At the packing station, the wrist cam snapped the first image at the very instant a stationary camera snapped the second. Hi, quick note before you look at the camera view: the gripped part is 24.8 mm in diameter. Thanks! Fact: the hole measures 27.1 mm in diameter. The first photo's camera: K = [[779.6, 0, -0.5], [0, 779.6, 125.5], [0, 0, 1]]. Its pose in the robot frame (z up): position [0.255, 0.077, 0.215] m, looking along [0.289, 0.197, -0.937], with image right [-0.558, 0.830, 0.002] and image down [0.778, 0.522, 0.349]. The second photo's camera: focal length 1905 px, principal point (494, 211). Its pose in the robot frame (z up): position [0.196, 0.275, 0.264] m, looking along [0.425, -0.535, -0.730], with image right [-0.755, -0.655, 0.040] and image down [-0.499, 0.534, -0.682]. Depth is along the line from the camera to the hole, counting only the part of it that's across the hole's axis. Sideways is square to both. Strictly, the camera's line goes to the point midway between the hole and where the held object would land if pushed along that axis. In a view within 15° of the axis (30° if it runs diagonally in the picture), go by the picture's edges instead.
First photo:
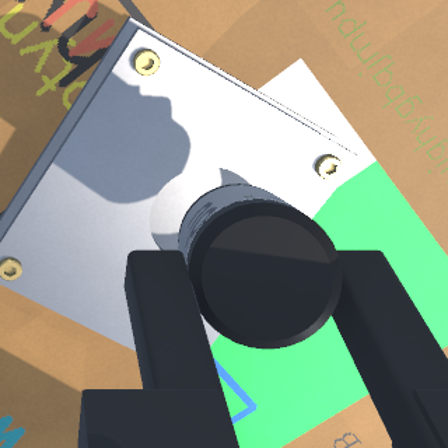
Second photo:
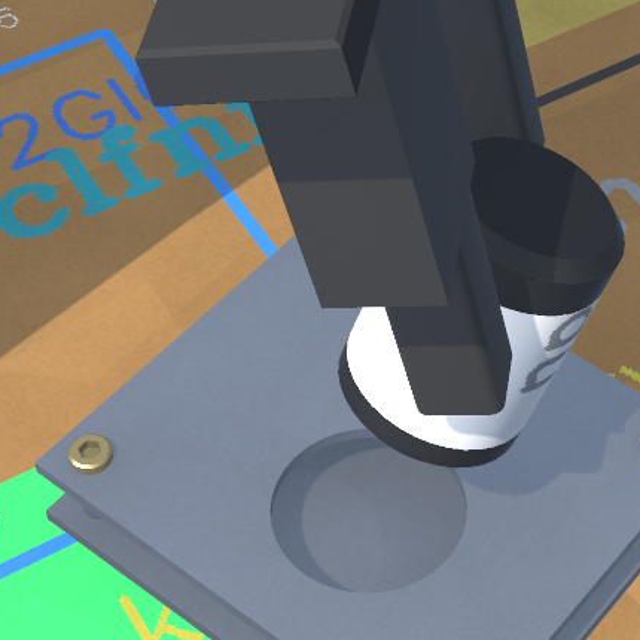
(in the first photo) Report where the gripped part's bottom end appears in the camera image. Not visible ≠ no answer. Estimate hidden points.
(237, 241)
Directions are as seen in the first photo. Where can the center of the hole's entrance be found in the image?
(204, 217)
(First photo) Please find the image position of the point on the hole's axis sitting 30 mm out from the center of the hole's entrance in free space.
(240, 283)
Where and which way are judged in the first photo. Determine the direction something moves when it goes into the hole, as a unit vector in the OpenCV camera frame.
[0.00, -0.35, 0.94]
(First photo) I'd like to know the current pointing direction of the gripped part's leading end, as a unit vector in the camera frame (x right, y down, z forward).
[0.17, -0.02, 0.99]
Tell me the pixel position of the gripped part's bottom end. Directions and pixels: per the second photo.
(424, 402)
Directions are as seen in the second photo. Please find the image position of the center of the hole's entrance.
(369, 507)
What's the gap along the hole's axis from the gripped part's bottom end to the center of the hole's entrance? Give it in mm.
25 mm
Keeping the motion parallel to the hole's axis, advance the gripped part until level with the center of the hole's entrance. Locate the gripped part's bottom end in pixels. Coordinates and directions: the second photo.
(422, 514)
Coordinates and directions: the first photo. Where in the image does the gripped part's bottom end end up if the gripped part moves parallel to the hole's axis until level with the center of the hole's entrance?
(207, 190)
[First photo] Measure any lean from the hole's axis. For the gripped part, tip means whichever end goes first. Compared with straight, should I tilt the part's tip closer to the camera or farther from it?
Closer to the camera.
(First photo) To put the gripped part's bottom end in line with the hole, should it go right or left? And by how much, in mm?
Left, 4 mm
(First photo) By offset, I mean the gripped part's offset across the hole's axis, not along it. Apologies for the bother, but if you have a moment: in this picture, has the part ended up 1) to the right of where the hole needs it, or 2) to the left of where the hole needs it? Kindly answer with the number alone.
1
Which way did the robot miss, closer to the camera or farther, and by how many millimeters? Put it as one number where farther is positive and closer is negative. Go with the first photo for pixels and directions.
-6 mm
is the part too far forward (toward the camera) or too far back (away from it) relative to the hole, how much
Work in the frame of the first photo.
too far forward, 6 mm
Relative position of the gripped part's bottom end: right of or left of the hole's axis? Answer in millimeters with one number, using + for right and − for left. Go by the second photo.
7
